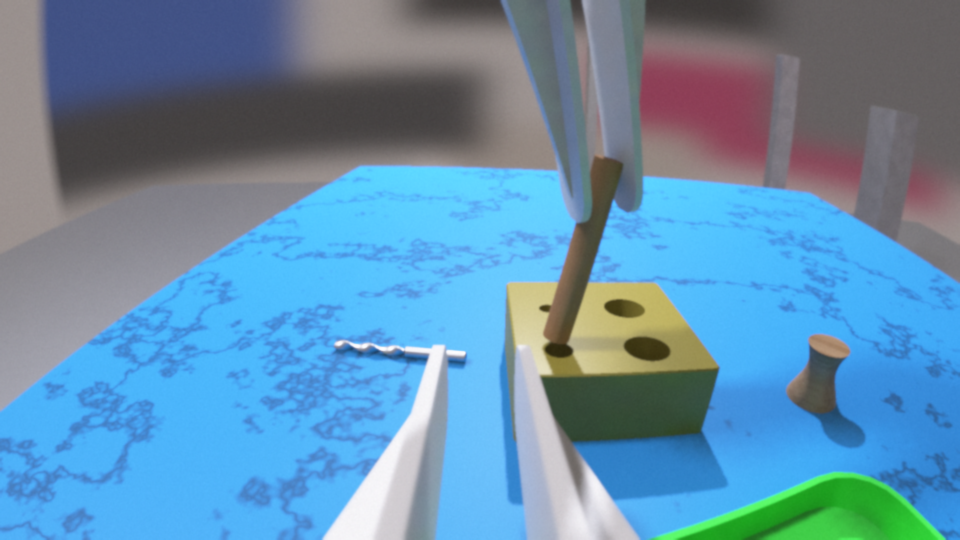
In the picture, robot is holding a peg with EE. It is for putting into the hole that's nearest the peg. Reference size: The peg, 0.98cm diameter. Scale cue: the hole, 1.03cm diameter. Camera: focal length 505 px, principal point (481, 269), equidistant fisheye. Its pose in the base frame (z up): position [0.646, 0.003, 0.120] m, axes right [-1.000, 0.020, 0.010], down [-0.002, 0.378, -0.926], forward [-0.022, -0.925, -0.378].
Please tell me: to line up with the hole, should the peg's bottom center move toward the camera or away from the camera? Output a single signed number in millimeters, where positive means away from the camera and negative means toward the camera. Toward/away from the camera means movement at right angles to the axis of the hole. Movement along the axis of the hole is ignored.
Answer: -4.3

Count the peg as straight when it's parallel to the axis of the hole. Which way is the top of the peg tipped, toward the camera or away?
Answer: away

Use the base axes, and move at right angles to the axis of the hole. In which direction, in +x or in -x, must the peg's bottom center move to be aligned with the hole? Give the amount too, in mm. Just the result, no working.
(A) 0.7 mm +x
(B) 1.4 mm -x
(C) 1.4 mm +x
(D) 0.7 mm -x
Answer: D

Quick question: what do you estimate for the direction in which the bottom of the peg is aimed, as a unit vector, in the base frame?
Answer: [0.20, 0.01, -0.98]

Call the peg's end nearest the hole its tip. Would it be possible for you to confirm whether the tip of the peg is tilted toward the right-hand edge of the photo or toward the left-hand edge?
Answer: It is tilted toward the left-hand edge.

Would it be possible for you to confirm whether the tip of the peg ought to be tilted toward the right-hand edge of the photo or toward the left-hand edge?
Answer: It ought to be tilted toward the right-hand edge.

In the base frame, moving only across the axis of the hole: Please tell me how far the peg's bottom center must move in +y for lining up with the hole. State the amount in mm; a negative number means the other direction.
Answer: 4.5

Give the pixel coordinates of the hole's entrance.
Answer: (559, 350)

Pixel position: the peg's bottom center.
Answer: (556, 336)

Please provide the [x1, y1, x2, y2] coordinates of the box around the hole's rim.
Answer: [544, 342, 573, 357]

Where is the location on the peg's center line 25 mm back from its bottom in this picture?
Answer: (576, 272)

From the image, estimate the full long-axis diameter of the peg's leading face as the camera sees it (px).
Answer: 27

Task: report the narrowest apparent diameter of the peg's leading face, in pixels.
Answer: 12

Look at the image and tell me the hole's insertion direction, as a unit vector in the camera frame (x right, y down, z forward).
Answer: [-0.01, 0.93, 0.38]

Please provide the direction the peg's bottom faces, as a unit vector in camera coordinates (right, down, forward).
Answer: [-0.21, 0.91, 0.36]

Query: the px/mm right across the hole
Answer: 2.9

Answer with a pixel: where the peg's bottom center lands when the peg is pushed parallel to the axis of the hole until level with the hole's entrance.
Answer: (555, 343)
